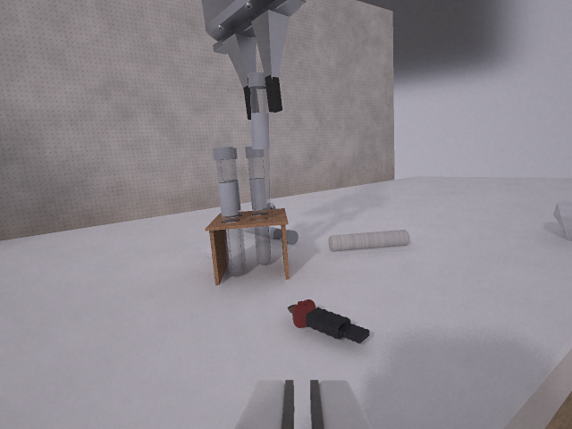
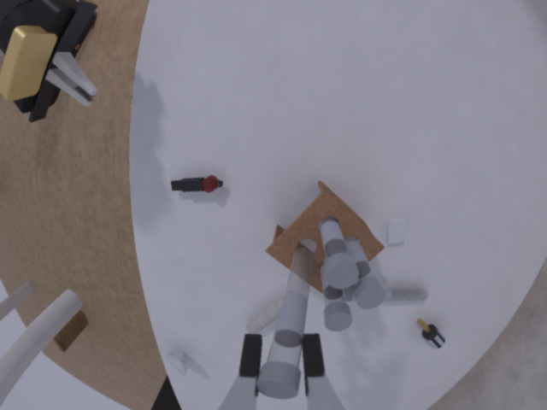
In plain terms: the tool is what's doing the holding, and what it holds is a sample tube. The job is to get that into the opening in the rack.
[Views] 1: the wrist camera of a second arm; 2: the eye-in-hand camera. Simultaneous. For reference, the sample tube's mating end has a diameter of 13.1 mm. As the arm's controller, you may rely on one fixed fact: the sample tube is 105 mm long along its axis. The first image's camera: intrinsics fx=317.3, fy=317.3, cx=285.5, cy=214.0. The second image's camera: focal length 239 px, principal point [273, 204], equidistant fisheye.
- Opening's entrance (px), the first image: [259, 218]
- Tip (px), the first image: [262, 214]
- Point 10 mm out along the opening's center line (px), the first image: [257, 206]
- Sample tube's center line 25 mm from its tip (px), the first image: [261, 183]
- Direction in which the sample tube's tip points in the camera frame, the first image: [0.00, 0.97, 0.25]
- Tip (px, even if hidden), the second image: [303, 253]
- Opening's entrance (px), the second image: [306, 248]
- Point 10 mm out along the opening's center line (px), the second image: [306, 255]
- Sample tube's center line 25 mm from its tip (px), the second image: [300, 273]
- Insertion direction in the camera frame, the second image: [0.09, -0.33, 0.94]
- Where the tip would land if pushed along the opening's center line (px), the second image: [303, 250]
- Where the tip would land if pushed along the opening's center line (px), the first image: [262, 218]

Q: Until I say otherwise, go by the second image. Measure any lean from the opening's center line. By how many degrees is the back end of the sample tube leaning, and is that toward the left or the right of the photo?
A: 6°, toward the left.

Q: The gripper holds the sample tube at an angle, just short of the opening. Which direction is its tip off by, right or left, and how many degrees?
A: Right, 6 degrees

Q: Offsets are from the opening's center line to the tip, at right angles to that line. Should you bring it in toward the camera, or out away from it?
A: In toward the camera

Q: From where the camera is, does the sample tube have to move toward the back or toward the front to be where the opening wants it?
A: front

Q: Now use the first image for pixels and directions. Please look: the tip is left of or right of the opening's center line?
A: Right

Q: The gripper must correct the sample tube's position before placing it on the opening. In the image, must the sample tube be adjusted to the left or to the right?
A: To the left

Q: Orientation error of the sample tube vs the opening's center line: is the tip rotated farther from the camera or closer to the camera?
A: Farther
